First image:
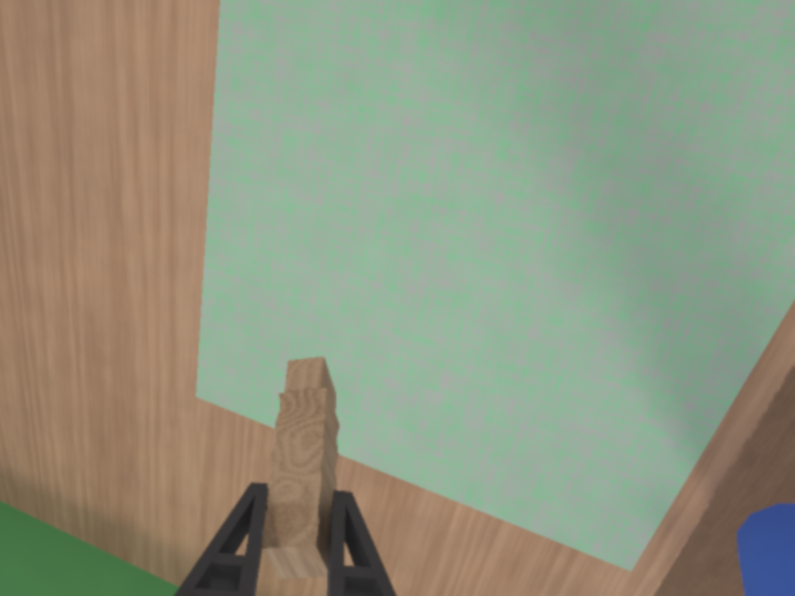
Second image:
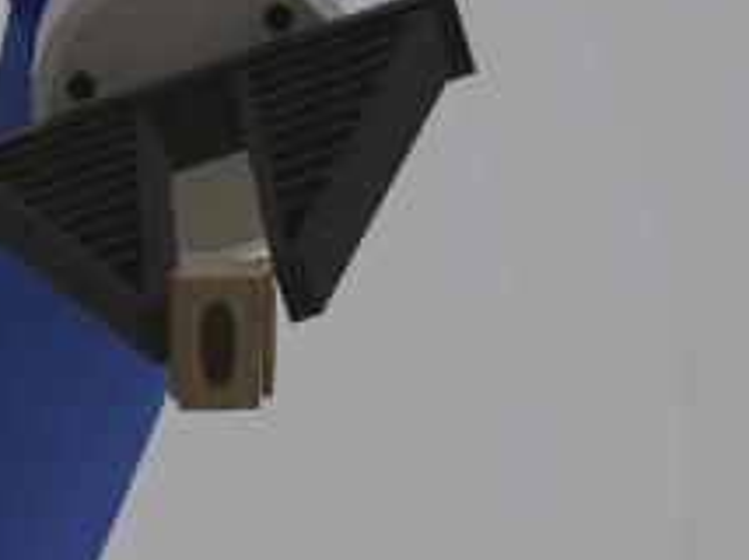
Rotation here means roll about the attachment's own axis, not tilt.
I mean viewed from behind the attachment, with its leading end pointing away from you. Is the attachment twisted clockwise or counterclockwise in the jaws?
Counterclockwise

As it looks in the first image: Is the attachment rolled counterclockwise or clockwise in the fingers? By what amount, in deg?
Counterclockwise, 17°

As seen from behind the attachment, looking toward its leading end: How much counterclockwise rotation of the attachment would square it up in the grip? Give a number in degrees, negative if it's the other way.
-17
